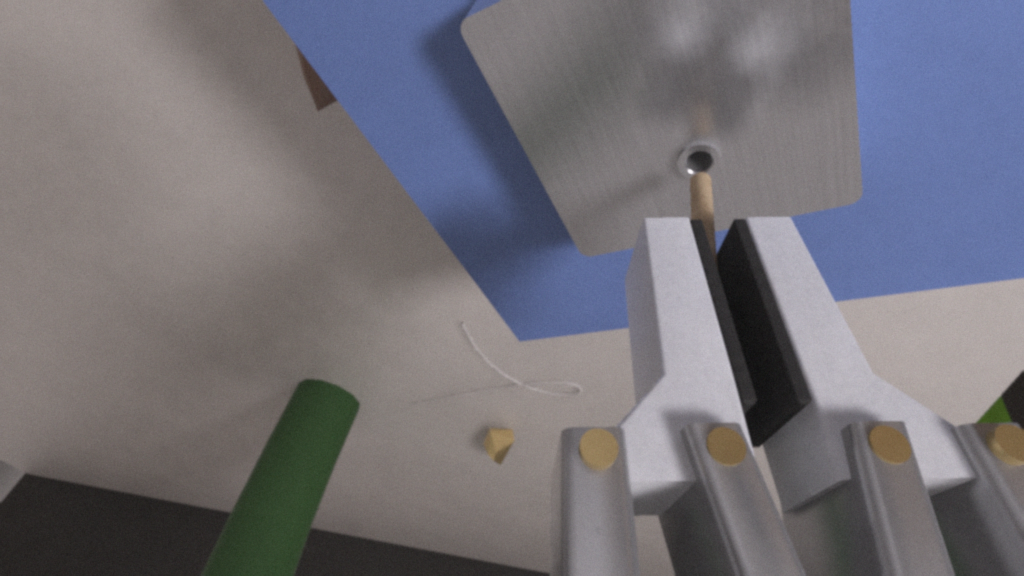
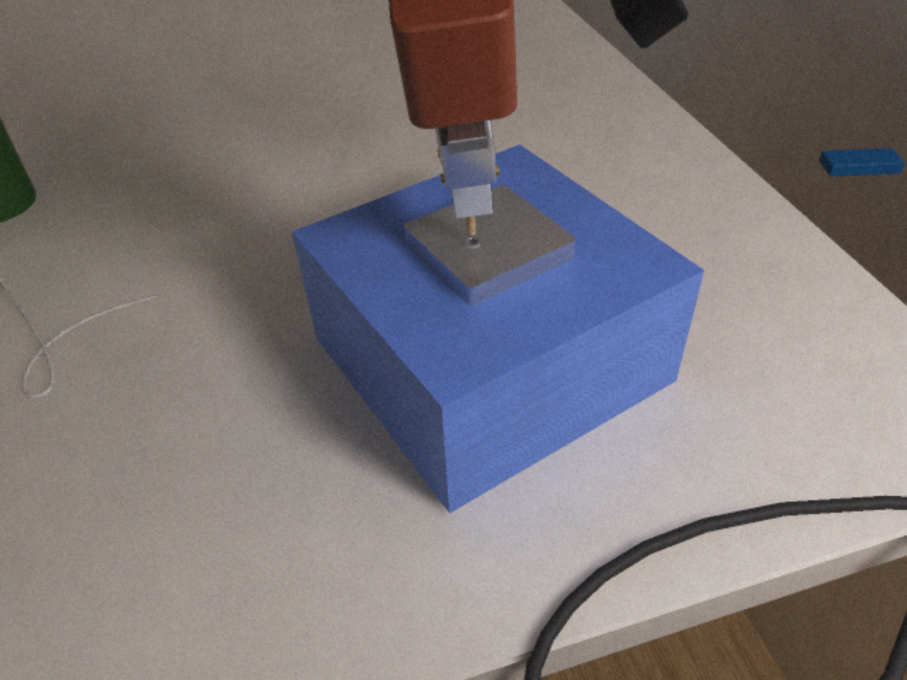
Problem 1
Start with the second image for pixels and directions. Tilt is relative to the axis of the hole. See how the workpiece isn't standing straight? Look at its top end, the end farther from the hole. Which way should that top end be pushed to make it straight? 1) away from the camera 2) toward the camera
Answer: 1
